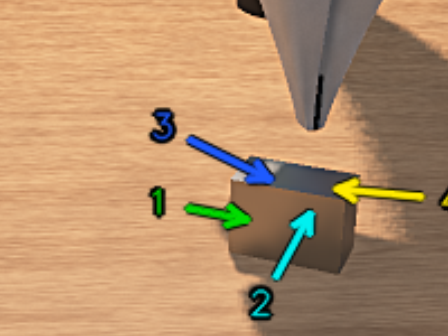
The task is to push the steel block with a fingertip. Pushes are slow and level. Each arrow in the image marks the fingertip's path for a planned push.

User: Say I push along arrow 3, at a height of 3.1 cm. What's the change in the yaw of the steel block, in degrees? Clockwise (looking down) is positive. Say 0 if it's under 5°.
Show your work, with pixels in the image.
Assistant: The push goes from (190, 139) to (269, 179).
In the image, it goes mostly right.
The center of mass is at (293, 213). Projected to the push's height, it's at (294, 191).
The push's line passes through the center of mass.
Pushing right, through the center of mass, slides it with almost no turn.
Answer: 0
